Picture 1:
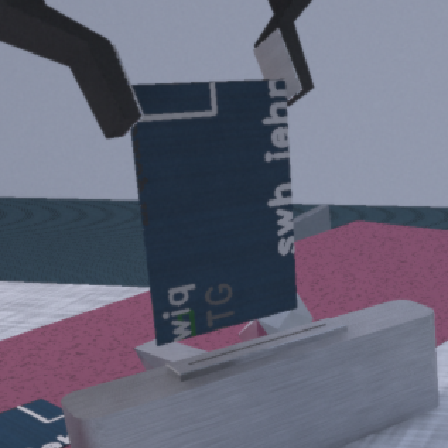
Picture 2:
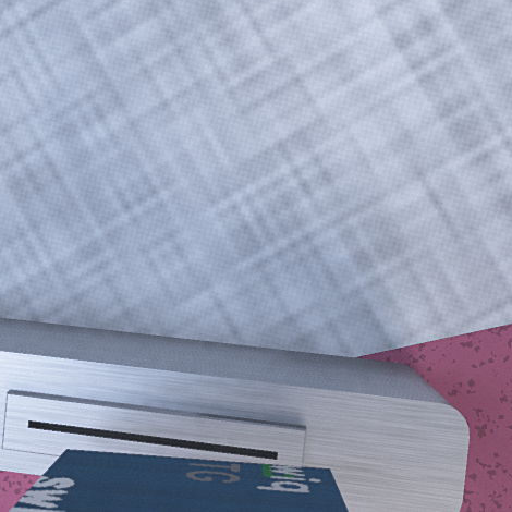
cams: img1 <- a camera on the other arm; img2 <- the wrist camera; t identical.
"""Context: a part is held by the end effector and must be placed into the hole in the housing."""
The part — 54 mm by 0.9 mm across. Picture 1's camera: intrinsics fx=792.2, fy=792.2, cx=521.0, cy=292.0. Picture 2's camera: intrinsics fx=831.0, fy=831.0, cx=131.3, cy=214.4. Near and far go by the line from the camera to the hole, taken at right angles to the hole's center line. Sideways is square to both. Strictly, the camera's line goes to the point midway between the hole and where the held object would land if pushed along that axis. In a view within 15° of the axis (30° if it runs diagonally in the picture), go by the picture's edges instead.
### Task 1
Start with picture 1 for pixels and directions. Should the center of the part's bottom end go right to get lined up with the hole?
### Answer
Yes
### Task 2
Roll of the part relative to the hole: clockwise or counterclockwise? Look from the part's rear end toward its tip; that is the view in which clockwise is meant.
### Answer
Counterclockwise
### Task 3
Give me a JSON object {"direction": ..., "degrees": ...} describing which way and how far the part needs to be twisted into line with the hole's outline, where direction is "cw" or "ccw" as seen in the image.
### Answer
{"direction": "cw", "degrees": 3}
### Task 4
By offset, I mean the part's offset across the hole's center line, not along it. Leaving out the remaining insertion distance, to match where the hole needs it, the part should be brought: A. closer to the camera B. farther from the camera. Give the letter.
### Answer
B
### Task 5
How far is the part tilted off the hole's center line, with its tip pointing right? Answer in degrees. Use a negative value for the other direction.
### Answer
-3
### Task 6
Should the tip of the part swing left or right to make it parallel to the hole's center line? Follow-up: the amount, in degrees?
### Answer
Right, 3°
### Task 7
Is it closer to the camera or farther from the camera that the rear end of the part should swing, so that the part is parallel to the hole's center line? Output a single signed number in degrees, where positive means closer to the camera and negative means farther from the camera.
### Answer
-3
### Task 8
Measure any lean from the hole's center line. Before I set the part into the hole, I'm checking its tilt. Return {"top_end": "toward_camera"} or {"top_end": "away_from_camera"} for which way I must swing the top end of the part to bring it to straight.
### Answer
{"top_end": "away_from_camera"}
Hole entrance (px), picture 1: (261, 343)
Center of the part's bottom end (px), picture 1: (231, 326)
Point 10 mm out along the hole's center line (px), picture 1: (258, 317)
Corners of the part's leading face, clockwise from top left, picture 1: (160, 344), (293, 308), (294, 309), (161, 345)
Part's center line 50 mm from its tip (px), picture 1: (220, 190)
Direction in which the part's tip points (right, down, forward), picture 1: [-0.05, 0.94, 0.35]
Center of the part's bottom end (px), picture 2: (195, 460)
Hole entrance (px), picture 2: (150, 439)
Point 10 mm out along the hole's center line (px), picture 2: (146, 453)
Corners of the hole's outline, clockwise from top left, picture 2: (31, 420), (274, 451), (274, 459), (30, 428)
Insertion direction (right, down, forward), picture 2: [0.12, -0.02, 0.99]
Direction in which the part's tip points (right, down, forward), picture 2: [0.13, 0.05, 0.99]
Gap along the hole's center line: 9.5 mm
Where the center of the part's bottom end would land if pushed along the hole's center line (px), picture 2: (197, 446)
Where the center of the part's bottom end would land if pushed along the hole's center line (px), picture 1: (235, 350)
